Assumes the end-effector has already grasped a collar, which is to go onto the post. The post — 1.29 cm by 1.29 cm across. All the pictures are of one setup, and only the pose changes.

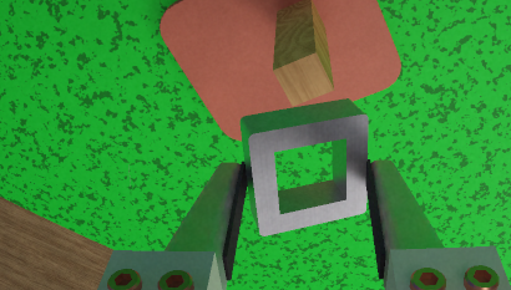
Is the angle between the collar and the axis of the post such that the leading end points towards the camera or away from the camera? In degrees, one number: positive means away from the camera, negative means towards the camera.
8
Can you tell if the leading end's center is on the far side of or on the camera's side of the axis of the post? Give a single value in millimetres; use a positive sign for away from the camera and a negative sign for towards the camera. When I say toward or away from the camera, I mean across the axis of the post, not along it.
0.8
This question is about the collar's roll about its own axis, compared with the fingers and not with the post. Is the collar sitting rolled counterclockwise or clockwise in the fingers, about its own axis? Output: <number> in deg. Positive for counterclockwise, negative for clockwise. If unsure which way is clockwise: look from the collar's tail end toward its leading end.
1
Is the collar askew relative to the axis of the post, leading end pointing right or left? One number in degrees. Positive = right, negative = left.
-16
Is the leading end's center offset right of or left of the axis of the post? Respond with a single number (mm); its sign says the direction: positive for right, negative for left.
-1.7
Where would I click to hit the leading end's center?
(299, 157)
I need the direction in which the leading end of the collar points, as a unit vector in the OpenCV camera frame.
[-0.32, -0.50, 0.81]
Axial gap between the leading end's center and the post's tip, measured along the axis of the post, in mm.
34.1 mm

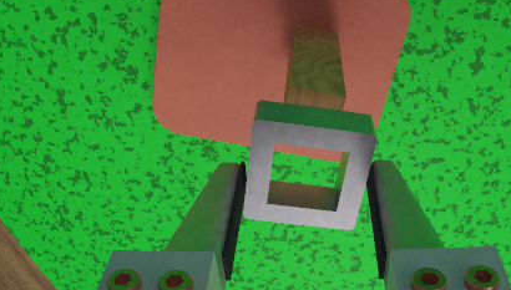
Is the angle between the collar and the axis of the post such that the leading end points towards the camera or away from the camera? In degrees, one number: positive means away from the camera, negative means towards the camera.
0
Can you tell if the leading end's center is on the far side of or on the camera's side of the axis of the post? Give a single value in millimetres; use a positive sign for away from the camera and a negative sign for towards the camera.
5.7
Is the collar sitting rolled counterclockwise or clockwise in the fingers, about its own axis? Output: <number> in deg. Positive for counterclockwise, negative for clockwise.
-10
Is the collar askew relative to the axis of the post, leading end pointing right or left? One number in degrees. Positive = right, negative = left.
-1
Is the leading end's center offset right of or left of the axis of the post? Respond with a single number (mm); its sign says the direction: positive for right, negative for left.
-1.1
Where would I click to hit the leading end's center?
(306, 156)
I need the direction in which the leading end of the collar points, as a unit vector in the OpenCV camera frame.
[-0.02, -0.57, 0.82]
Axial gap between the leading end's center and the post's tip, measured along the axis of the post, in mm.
7.8 mm

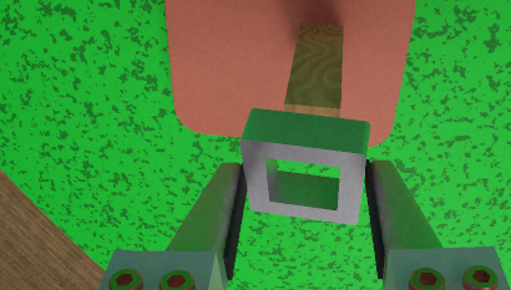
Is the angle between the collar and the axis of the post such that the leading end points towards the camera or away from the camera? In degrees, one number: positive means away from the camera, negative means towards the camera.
-11
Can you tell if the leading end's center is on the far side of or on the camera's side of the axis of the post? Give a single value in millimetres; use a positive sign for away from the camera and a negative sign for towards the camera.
0.0
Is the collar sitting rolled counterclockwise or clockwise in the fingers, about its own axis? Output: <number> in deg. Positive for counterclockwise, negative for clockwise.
-1
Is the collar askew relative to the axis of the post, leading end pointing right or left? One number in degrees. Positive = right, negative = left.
5
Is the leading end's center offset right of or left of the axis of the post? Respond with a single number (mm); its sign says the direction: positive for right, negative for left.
0.4
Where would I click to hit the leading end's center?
(309, 153)
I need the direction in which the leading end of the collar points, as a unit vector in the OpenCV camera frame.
[0.16, -0.78, 0.60]
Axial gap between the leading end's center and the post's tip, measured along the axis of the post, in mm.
8.9 mm

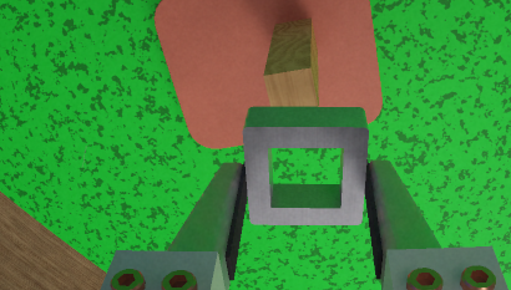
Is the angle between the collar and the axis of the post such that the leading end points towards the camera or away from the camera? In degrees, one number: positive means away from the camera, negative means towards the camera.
0
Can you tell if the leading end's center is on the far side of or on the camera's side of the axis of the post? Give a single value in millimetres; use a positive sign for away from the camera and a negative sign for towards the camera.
1.1
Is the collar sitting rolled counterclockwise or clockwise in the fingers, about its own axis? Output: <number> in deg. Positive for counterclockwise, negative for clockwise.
-1
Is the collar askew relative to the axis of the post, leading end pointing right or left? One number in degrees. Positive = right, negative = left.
0
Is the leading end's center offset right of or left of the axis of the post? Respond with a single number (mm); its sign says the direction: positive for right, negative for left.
4.4
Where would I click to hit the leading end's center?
(306, 156)
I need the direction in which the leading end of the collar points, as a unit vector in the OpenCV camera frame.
[-0.01, -0.57, 0.82]
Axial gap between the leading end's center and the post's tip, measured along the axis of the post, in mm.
29.7 mm

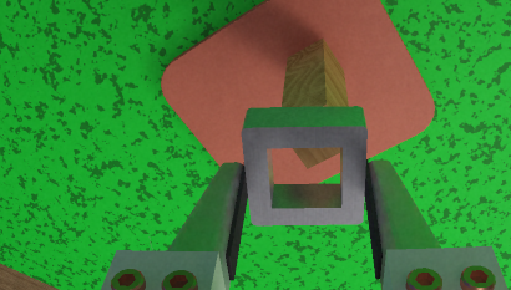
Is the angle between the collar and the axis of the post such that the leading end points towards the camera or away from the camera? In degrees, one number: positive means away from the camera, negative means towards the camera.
0
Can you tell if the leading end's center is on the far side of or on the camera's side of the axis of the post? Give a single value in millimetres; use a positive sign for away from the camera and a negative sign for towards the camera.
0.3
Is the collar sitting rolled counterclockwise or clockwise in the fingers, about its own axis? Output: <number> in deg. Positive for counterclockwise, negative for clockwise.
0
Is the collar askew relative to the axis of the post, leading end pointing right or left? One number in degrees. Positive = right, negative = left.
0
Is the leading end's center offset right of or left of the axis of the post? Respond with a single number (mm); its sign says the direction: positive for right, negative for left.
-2.3
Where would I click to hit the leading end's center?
(306, 156)
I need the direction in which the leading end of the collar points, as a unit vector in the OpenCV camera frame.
[-0.01, -0.57, 0.82]
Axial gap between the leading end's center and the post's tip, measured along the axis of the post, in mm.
7.5 mm

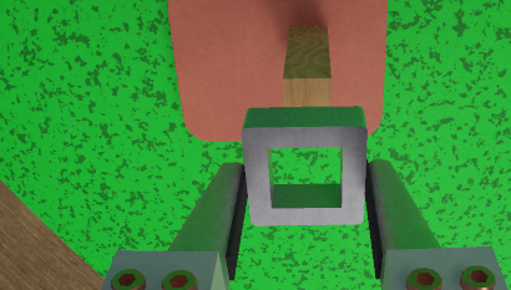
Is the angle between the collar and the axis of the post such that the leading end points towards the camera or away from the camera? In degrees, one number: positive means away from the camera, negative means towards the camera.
0
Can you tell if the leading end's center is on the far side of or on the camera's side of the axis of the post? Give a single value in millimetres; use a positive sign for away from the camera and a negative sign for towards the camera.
0.0
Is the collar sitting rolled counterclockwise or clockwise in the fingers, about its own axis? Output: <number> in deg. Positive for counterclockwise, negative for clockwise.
0
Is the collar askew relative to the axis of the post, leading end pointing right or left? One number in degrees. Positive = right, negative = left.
0
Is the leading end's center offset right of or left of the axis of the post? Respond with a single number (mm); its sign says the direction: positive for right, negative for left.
0.0
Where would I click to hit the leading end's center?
(306, 156)
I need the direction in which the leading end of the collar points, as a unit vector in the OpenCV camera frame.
[-0.01, -0.57, 0.82]
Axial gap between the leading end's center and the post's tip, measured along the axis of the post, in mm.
28.1 mm

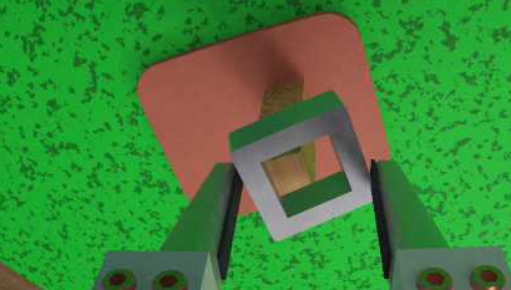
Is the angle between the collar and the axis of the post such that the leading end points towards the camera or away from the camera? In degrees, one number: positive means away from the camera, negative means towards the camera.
4
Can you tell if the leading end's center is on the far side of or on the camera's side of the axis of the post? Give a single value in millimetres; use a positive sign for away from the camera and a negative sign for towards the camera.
-11.3
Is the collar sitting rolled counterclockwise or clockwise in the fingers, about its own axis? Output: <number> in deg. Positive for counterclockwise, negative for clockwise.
19
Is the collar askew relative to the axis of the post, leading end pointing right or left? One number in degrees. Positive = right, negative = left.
-12
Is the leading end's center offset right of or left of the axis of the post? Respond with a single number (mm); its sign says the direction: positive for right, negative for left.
3.6
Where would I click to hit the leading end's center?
(299, 157)
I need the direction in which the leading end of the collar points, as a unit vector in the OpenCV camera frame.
[-0.22, -0.50, 0.84]
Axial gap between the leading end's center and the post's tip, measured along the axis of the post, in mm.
7.0 mm

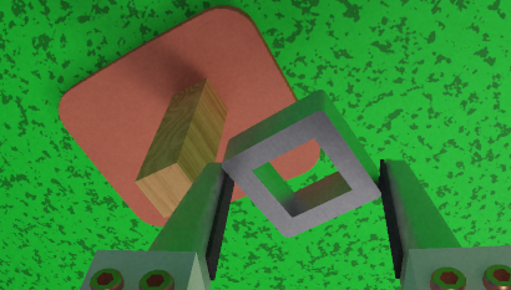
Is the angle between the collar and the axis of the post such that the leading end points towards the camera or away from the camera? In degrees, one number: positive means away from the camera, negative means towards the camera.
-1
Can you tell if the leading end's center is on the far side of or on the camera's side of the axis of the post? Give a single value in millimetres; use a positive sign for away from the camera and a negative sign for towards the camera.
-19.1
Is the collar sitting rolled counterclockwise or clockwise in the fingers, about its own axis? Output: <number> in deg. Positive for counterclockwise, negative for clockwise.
31
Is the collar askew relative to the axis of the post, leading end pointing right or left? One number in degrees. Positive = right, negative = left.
2
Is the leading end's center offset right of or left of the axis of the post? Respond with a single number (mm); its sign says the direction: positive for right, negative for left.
29.1
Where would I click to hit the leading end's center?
(303, 155)
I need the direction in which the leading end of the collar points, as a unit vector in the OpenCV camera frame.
[0.01, -0.61, 0.79]
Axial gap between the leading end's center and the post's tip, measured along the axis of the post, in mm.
2.1 mm
